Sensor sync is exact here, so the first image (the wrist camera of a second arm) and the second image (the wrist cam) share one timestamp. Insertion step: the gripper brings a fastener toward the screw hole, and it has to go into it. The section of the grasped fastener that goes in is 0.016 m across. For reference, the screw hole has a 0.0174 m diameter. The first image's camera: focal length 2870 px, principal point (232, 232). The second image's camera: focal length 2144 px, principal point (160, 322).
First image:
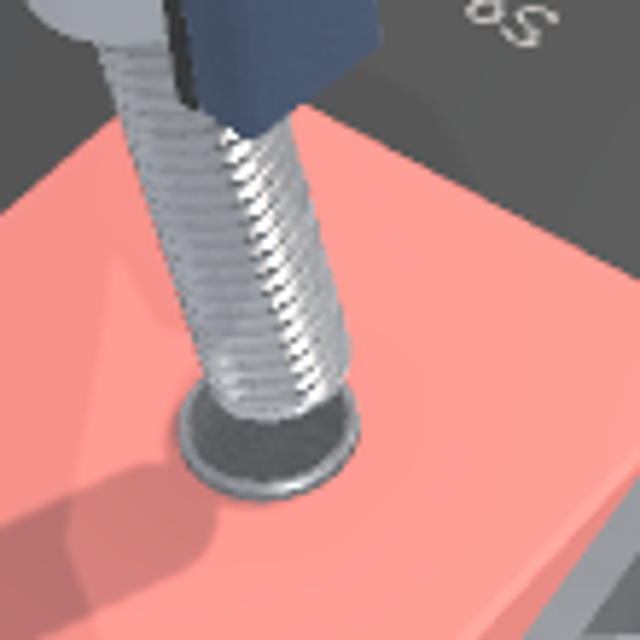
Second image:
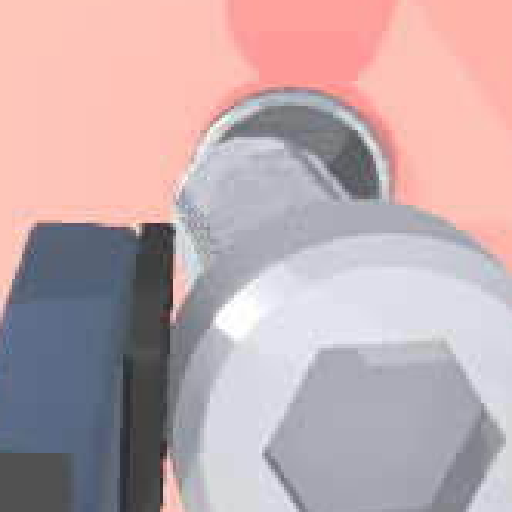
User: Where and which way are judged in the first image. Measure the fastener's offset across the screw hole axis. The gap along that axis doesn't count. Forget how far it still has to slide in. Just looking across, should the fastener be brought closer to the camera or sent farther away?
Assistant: farther away

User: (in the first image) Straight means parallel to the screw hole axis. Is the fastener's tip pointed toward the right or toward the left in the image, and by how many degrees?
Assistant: Toward the right, 6.2°

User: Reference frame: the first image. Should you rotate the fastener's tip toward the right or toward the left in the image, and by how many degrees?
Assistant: Toward the left, 6.2°

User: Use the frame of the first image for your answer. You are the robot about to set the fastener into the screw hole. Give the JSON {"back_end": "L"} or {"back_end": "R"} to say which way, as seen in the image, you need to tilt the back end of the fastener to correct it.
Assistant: {"back_end": "R"}

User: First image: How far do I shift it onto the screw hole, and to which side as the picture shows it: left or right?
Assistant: 2.0 mm to the left
